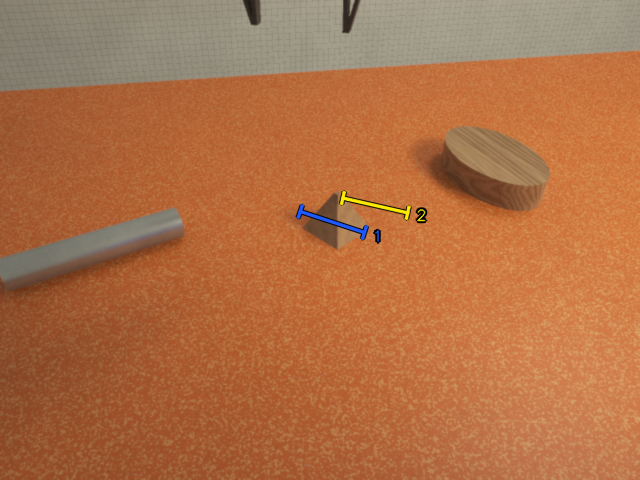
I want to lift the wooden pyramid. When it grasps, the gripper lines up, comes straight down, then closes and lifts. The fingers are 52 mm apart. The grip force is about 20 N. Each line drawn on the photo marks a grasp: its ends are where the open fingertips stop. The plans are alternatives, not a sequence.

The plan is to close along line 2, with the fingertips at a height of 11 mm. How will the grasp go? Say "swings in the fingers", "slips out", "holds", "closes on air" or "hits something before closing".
closes on air

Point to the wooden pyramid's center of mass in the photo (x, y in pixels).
(336, 218)

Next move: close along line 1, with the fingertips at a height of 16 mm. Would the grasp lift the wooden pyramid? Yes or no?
No
